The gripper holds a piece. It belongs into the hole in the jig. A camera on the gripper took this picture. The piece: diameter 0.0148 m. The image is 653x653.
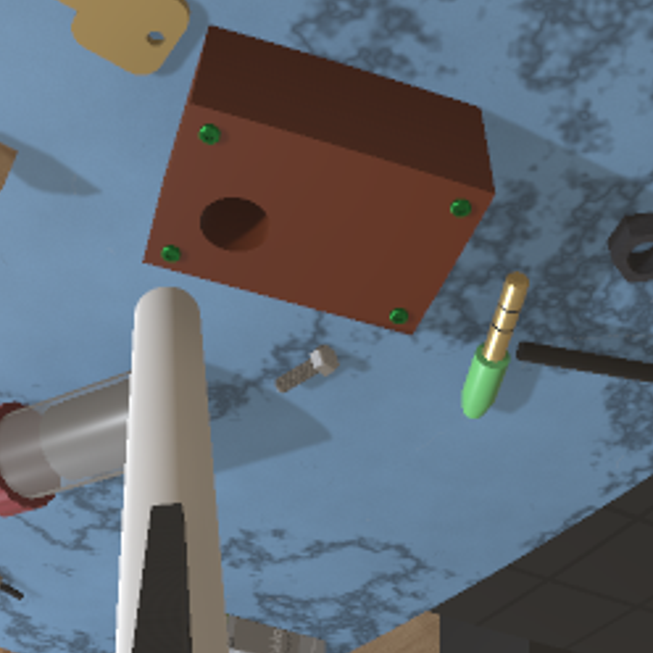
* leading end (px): (167, 316)
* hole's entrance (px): (235, 225)
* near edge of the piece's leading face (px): (171, 286)
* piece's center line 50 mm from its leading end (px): (168, 432)
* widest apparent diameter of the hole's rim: 72 px
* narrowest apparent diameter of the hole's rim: 54 px
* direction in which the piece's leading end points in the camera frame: [-0.02, -0.35, 0.93]
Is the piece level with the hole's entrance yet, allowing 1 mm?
no
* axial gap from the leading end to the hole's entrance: 6.7 mm
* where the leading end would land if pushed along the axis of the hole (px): (171, 295)
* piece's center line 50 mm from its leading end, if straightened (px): (128, 502)
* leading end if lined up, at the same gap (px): (231, 246)
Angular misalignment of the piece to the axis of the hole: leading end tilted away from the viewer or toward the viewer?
away
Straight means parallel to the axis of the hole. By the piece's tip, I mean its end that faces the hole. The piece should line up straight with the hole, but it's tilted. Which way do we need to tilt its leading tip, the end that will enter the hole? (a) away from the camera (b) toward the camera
b
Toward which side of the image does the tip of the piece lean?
Left
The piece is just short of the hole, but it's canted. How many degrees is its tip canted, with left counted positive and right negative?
+6°
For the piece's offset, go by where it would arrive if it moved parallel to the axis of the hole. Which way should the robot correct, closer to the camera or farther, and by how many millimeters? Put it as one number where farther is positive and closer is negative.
-24.7 mm
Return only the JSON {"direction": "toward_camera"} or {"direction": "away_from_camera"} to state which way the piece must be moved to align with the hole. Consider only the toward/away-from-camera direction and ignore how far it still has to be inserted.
{"direction": "toward_camera"}
